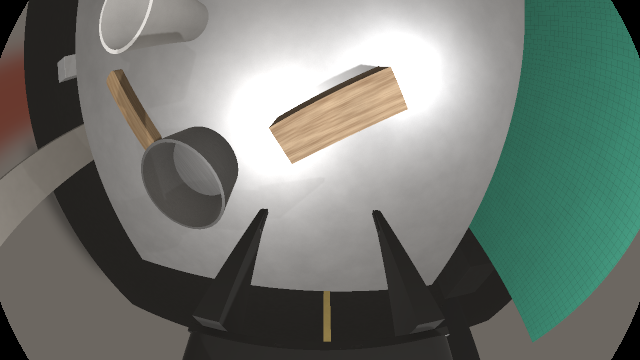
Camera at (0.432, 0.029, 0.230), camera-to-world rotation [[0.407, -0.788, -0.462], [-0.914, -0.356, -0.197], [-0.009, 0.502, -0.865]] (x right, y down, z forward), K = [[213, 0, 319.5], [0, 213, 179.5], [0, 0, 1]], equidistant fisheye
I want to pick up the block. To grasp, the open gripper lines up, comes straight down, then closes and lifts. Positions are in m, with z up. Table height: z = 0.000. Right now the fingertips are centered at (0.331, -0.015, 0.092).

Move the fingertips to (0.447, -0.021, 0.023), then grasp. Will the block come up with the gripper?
No

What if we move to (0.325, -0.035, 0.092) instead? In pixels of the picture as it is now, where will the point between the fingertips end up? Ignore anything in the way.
(338, 223)

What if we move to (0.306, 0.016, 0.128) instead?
(268, 251)

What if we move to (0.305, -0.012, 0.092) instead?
(306, 231)

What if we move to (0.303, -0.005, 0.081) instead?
(298, 221)

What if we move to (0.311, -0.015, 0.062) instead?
(312, 207)

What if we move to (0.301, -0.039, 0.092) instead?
(330, 242)

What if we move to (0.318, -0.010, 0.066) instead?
(310, 202)

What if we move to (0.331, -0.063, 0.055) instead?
(363, 204)
